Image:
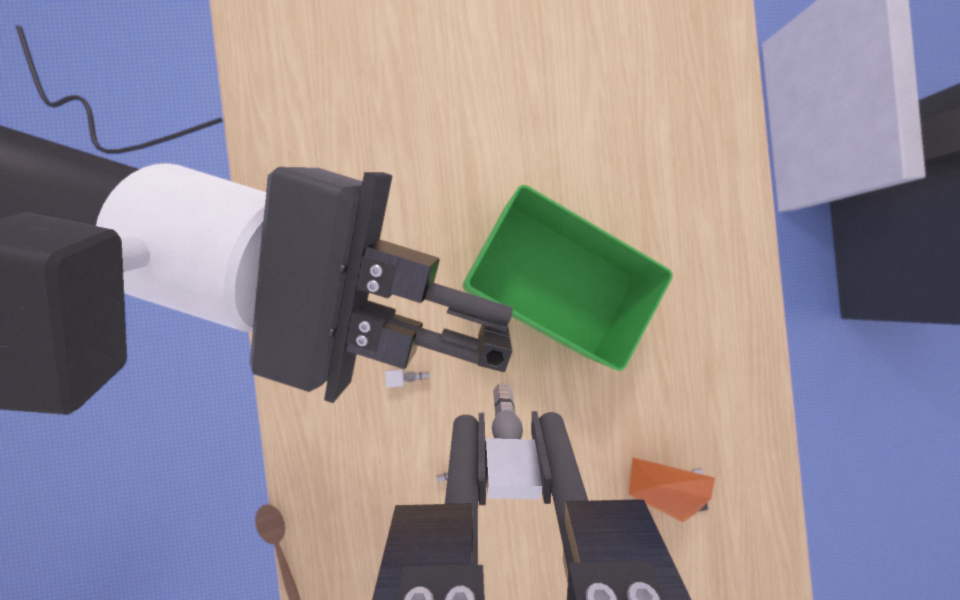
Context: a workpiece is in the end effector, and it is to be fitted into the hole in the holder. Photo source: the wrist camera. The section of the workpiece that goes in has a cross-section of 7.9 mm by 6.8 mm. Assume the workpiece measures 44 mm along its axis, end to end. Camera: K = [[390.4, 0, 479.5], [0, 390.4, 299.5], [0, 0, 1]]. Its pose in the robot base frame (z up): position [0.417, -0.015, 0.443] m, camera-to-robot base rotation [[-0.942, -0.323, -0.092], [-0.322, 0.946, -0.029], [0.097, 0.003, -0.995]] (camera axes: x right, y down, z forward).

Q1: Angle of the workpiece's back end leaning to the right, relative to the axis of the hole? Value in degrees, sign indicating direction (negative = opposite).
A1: 1

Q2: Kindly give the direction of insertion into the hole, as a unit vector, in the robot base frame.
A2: [0.02, -0.35, -0.94]
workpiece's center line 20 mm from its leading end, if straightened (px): (505, 421)

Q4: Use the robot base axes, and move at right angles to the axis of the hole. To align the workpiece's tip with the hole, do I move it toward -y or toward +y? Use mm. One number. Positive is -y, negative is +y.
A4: 0
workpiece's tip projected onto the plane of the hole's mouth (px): (499, 359)

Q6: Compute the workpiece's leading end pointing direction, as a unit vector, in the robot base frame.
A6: [0.12, -0.49, -0.86]

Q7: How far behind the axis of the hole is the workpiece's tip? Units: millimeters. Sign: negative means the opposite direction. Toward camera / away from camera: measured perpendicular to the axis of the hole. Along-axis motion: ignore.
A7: 1

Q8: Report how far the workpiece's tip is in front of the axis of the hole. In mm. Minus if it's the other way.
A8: -1

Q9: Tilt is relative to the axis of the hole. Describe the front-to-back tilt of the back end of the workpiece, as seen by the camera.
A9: Leaning away from the camera

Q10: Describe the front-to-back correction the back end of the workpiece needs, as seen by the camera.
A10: Leaning toward the camera

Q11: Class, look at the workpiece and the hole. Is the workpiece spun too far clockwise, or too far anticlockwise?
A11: anticlockwise

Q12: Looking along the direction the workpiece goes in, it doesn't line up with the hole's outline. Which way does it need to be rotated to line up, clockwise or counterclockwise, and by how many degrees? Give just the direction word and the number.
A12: clockwise 11

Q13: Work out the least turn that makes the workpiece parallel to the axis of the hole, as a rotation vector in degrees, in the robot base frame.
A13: [9, 5, -2]
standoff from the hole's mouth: 25 mm
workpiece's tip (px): (502, 389)

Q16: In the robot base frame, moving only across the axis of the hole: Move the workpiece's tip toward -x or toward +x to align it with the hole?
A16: +x
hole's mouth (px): (494, 358)
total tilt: 11 degrees
